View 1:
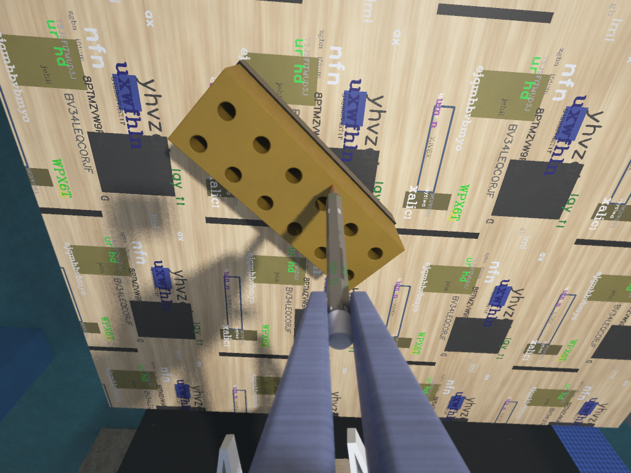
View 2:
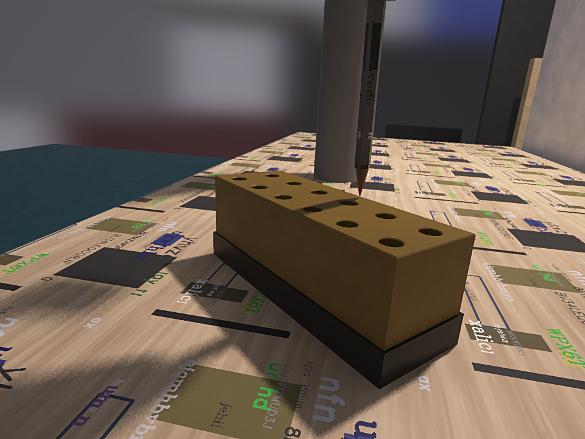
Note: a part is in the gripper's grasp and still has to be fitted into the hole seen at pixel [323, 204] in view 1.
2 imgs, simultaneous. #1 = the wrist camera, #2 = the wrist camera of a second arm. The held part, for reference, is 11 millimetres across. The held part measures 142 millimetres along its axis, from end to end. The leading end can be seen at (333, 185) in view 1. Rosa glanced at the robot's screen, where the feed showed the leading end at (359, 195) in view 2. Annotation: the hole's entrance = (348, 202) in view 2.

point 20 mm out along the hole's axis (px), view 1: (323, 215)
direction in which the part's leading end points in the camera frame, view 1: [0.02, -0.58, 0.81]
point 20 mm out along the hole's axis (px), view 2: (351, 173)
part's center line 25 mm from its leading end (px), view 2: (362, 160)
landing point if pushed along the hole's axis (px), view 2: (359, 197)
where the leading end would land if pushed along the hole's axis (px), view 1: (332, 184)

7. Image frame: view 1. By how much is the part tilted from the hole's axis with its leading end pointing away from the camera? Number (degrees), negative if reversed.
-6

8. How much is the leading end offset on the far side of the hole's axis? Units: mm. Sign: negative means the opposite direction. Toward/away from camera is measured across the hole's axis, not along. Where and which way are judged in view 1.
-15

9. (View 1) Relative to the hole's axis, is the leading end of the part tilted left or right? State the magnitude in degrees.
2 degrees right

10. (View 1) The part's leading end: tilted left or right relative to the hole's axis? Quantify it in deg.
2 degrees right

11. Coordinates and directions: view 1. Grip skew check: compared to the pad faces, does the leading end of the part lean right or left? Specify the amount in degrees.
1 degree right

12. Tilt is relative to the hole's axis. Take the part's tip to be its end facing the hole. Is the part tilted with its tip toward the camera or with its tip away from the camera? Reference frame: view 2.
It's tilted 6° with its tip away from the camera.

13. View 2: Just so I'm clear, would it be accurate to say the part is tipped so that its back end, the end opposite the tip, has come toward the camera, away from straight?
Yes

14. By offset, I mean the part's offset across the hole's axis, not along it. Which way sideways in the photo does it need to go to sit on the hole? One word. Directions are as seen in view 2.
left

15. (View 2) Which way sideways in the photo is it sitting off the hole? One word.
right
